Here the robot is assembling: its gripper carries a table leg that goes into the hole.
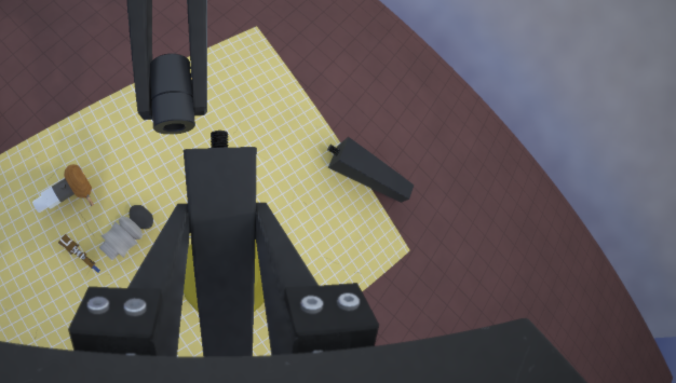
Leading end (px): (219, 132)
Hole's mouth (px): (174, 127)
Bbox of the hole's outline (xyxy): [163, 123, 184, 131]
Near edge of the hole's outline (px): (173, 124)
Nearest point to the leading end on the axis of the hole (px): (174, 131)
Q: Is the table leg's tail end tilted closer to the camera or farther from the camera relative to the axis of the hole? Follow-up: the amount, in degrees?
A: 0 degrees
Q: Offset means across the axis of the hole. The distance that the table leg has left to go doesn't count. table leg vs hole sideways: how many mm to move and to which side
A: 19 mm, left
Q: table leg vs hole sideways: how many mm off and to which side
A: 19 mm, right
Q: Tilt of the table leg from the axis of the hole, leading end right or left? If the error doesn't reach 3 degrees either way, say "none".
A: Right
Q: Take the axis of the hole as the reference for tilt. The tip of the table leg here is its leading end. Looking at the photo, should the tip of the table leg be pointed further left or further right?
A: It should be pointed further left.
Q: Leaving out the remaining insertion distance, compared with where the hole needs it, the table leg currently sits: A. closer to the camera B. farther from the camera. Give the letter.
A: B
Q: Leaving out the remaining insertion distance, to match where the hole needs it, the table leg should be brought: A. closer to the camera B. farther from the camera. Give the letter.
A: A
